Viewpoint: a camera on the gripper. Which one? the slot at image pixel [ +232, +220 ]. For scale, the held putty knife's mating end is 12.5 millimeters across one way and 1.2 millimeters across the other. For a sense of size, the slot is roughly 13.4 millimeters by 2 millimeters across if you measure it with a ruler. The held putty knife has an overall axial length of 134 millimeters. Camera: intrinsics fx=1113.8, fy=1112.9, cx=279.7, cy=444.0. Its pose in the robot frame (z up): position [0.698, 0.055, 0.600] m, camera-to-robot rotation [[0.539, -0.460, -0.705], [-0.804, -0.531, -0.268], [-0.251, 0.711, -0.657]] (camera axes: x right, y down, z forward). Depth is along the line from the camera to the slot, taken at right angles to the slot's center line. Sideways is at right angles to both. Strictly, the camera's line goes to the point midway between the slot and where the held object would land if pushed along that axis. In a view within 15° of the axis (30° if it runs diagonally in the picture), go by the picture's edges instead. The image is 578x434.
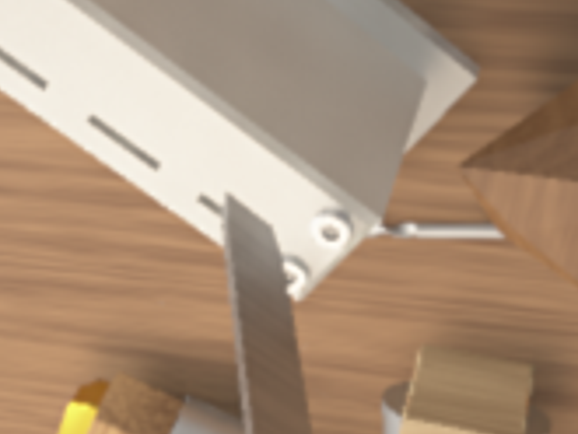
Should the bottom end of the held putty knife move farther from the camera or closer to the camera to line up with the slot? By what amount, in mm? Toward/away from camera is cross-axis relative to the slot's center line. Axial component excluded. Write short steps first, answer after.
Tip at [248, 210], slot at [232, 220]
Gap along the axis ≈ 10.8 mm
Pushed straight in, it lands at [267, 170]
Its miss has a component of 60.3 px closer to the camera
Scale that way ≈ 4.99 px/mm
Offset = 60.3 / 4.99 = 12.1 mm
So: Farther, 12.1 mm

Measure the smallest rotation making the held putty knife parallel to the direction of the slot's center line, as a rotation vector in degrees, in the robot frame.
[-21, -7, 0]

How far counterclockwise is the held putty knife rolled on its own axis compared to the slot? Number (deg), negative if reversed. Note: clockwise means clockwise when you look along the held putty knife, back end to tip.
-15

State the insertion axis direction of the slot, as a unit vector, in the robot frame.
[0.00, 0.00, -1.00]

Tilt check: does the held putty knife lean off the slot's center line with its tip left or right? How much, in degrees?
Left, 21 degrees

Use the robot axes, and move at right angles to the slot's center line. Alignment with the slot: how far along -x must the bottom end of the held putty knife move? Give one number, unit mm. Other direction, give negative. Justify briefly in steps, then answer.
Move right ≈ -1.6 mm, along [0.20, -0.98, 0.00]
Move farther from the camera ≈ 12.1 mm, along [-0.98, -0.20, 0.00]
x: -1.6 × 0.2 + 12.1 × -0.98 = -12.2 mm
So: +12.2
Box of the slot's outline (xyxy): [195, 192, 268, 247]
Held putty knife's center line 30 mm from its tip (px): [269, 359]
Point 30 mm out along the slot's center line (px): [175, 338]
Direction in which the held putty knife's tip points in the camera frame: [-0.11, -0.79, 0.60]
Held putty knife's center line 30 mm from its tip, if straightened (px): [187, 339]
